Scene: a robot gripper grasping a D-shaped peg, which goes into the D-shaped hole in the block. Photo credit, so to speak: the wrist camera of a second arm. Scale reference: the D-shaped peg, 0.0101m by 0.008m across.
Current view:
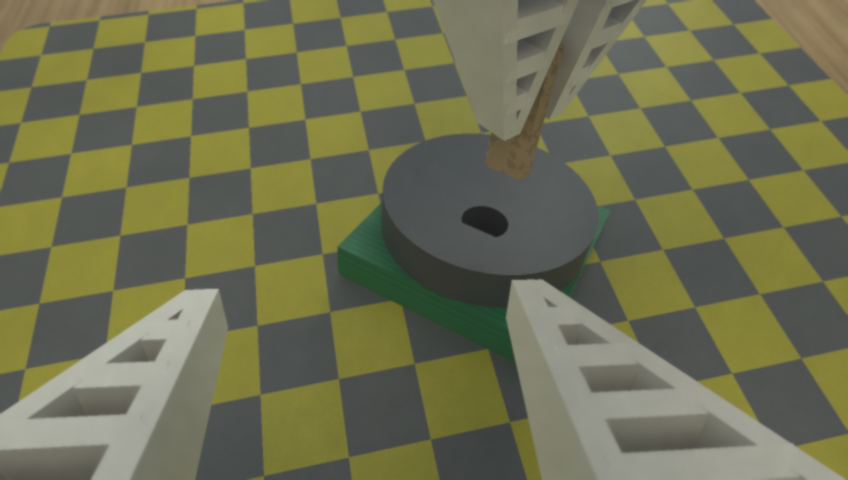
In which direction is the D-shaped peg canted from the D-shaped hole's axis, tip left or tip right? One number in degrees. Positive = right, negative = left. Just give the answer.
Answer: 1
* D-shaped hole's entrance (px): (484, 221)
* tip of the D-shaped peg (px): (507, 166)
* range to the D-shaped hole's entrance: 13.8 cm
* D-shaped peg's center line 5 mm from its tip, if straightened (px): (512, 147)
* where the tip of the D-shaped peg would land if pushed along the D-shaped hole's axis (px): (493, 224)
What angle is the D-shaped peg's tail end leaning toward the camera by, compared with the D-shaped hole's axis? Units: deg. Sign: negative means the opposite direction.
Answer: 3
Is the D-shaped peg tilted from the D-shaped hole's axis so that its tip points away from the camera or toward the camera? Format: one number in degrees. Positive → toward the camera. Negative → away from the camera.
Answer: -3
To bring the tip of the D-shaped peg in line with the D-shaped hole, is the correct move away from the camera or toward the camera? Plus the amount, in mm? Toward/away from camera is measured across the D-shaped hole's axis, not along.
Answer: away, 0.2 mm
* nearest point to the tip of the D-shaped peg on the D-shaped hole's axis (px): (498, 163)
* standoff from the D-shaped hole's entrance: 17.5 mm
